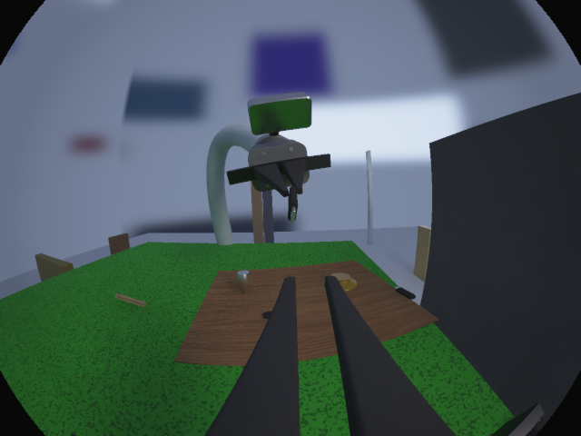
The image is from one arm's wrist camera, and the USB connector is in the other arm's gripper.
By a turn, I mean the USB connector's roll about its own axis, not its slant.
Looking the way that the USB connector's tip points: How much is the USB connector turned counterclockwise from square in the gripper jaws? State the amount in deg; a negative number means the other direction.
16
